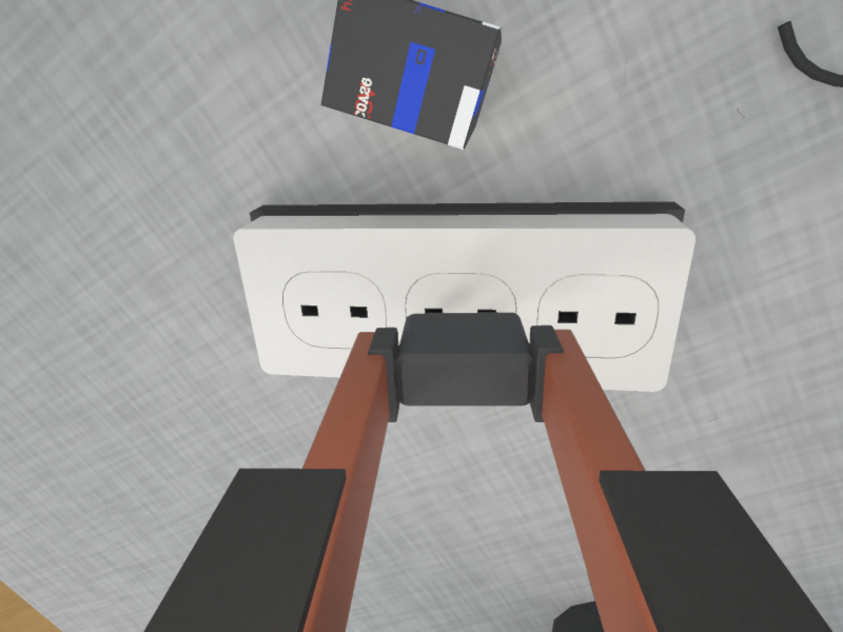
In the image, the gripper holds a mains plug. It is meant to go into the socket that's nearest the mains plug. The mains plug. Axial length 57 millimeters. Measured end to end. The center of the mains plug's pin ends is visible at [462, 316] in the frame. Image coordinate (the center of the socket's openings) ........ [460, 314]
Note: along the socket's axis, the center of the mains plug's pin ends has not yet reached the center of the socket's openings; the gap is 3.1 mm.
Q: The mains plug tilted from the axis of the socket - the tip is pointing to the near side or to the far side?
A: far side
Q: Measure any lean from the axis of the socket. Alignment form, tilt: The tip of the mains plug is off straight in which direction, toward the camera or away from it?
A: The tip is off straight by 5° away from the camera.
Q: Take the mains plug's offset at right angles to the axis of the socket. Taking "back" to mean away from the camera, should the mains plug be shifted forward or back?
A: back
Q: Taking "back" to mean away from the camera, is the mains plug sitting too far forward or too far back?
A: too far forward
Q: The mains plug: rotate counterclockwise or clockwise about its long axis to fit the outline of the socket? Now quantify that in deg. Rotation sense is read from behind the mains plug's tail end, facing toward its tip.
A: 0 degrees
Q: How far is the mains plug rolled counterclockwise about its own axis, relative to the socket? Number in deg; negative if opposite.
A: 0
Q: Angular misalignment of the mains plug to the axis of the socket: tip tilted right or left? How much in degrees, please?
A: left, 4 degrees
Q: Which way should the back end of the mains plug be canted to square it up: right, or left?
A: It should be canted left.
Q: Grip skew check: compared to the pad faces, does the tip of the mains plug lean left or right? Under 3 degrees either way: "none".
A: none
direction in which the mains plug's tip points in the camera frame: [0.06, -0.36, 0.93]
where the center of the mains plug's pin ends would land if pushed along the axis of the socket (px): [462, 313]
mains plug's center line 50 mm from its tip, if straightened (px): [450, 385]
